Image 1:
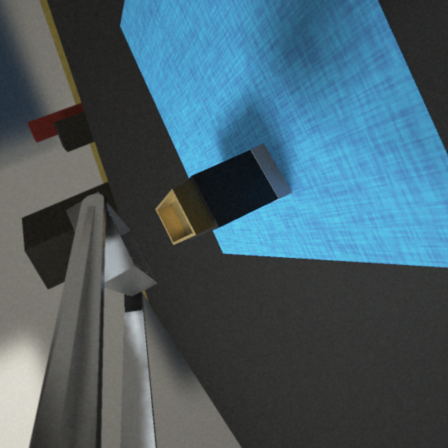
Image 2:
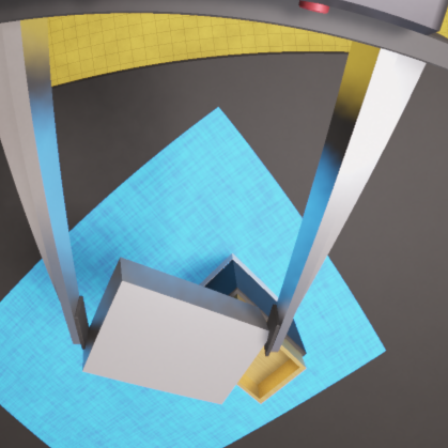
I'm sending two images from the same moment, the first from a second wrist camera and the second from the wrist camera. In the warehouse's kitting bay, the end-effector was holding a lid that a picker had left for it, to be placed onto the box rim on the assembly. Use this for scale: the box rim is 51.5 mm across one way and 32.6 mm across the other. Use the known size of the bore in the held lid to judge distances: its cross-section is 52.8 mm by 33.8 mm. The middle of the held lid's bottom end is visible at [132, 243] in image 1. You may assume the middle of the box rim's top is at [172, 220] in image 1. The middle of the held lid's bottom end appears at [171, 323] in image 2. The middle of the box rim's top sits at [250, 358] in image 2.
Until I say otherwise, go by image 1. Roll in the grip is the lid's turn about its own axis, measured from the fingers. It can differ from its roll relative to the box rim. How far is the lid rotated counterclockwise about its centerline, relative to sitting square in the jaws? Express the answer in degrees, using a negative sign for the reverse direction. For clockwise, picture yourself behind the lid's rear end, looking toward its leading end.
-24

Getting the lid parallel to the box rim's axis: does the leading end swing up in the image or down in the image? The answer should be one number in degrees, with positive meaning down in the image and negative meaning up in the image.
4

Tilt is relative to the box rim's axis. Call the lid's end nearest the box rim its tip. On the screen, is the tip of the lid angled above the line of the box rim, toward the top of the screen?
Yes

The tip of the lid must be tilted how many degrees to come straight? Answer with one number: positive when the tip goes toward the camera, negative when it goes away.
-15°

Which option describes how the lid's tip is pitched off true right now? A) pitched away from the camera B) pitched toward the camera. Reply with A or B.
B

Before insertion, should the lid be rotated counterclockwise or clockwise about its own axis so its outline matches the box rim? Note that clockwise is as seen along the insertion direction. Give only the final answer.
Clockwise

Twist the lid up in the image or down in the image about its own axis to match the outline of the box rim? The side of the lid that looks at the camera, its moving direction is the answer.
Down

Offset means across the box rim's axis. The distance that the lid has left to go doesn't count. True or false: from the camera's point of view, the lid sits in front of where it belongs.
True

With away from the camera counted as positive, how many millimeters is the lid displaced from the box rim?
-54.4 mm
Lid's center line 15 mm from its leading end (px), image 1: [106, 257]
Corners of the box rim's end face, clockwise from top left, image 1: [172, 188], [196, 234], [173, 245], [155, 209]
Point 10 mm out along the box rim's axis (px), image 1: [160, 225]
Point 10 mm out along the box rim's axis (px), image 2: [252, 369]
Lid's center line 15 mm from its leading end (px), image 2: [178, 348]
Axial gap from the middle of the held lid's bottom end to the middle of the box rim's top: 43.1 mm
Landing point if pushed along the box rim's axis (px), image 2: [179, 280]
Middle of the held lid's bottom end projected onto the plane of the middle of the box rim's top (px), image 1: [205, 208]

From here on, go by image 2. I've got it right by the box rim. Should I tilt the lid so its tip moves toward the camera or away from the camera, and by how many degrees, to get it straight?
Tip away from the camera, 9°
